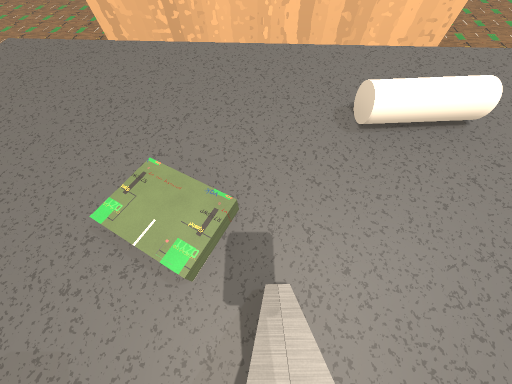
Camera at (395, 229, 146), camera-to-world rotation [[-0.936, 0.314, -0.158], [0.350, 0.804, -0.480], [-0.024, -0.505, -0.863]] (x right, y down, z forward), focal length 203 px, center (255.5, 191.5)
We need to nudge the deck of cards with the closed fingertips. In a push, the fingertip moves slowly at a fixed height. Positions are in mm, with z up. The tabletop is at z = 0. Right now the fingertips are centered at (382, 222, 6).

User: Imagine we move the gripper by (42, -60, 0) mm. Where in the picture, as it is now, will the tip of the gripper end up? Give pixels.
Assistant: (190, 228)

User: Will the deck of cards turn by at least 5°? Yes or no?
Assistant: No

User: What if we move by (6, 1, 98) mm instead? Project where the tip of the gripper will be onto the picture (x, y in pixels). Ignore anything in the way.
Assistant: (283, 267)
